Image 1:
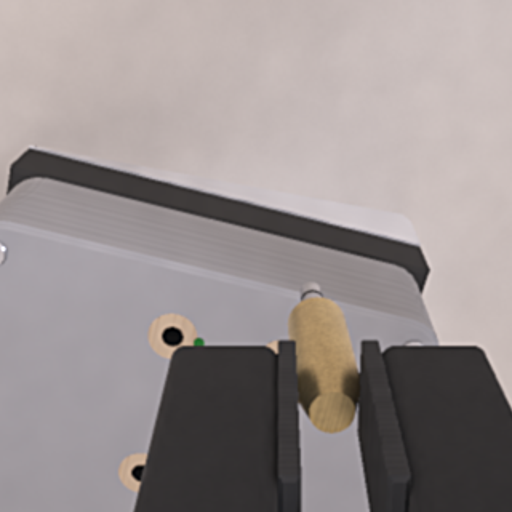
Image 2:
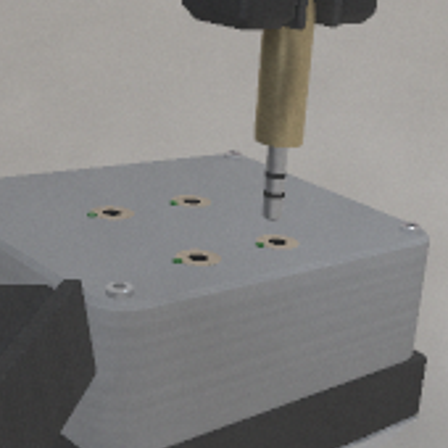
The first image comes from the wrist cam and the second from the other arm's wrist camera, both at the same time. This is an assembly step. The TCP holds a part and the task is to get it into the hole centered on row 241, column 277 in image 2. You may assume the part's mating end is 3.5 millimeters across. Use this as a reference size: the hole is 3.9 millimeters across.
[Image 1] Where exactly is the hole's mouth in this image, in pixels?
(172, 336)

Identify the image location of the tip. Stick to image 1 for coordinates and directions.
(310, 291)

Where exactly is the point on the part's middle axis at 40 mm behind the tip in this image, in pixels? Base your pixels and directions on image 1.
(331, 405)

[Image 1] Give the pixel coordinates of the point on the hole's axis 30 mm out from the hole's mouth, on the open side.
(152, 417)

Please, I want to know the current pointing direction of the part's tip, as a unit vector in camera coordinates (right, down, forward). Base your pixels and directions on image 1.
[-0.03, -0.42, 0.91]

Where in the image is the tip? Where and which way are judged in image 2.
(271, 218)

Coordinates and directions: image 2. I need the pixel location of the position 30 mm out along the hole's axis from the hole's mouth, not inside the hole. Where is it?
(290, 97)

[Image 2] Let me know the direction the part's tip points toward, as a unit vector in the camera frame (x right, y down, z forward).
[-0.15, 0.90, 0.42]

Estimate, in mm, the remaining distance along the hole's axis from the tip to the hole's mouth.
14 mm

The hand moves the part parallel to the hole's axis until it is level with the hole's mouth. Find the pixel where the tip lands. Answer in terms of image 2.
(265, 291)

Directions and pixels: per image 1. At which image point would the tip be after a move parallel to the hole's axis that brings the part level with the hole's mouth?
(307, 262)

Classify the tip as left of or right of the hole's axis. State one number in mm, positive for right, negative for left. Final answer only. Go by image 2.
-1

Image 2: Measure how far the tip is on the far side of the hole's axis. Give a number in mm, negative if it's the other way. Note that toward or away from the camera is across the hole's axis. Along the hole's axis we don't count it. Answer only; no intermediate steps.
-27

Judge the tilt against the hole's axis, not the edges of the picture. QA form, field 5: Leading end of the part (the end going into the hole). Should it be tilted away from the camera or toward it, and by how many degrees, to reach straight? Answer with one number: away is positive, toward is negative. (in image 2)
-2.1°

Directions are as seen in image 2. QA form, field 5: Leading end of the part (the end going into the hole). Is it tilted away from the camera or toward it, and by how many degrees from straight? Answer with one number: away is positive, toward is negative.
2.1°

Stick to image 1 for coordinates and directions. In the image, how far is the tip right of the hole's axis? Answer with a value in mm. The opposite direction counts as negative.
+22

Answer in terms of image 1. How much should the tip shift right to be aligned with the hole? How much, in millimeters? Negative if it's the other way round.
-22
